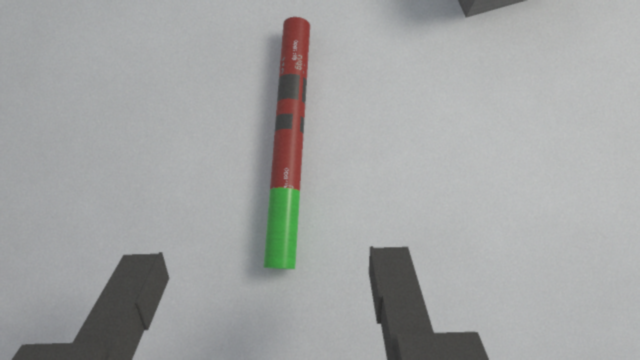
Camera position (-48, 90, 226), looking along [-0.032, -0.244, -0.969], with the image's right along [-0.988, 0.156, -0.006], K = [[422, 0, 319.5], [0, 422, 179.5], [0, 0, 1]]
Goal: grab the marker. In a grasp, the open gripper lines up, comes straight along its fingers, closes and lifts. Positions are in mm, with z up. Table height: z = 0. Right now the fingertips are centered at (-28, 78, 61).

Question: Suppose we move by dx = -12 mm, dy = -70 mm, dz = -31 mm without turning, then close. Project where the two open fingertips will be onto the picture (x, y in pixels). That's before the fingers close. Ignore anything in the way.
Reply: (203, 123) and (360, 118)

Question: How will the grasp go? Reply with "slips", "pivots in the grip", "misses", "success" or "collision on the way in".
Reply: misses

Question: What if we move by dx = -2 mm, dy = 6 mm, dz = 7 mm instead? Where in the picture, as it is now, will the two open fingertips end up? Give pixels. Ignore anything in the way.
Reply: (166, 279) and (379, 273)

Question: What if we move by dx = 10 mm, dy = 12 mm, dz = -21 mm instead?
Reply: (162, 300) and (345, 295)

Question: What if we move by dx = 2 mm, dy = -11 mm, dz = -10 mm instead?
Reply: (168, 240) and (356, 235)
